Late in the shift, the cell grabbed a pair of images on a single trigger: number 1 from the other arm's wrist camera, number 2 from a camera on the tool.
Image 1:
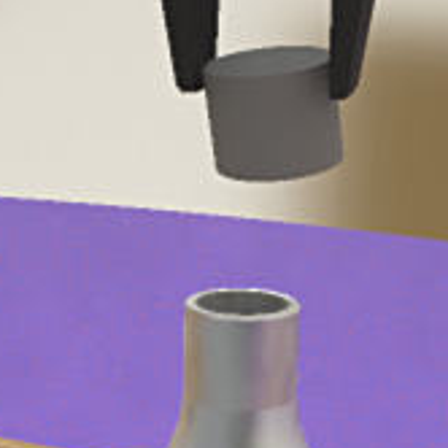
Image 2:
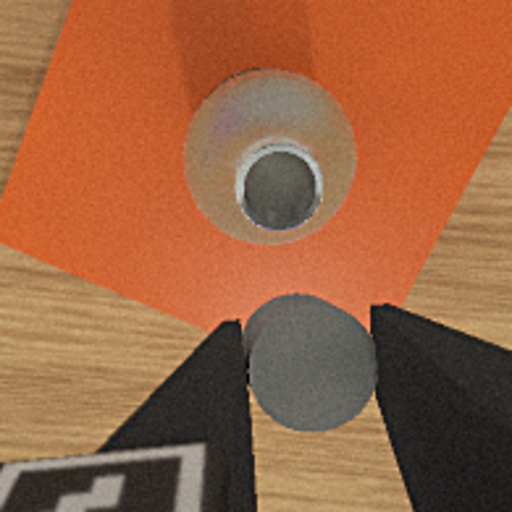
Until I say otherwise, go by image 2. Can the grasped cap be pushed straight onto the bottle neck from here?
Not yet. Tilt the grasped cap's tail end 5° left and 10° down in the image, pivoting on its leading end. Shift the grasped cap 2.8 mm left and 28.9 mm up in the image. Then slide it straight on.
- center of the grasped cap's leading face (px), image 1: (279, 161)
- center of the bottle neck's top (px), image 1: (242, 302)
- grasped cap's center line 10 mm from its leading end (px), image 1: (273, 107)
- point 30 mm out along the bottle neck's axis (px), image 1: (246, 113)
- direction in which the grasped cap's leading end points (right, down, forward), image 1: [0.13, 0.82, 0.56]
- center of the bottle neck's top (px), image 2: (279, 188)
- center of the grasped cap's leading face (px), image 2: (295, 350)
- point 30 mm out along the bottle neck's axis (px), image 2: (290, 215)
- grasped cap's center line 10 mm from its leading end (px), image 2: (305, 359)
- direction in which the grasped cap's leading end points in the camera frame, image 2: [-0.07, -0.13, 0.99]
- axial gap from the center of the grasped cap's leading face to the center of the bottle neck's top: 18.3 mm
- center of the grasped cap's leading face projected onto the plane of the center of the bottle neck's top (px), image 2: (289, 320)
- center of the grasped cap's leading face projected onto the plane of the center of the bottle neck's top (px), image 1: (276, 262)

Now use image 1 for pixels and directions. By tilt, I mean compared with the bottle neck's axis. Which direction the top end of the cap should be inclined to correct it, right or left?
It should be inclined to the right.
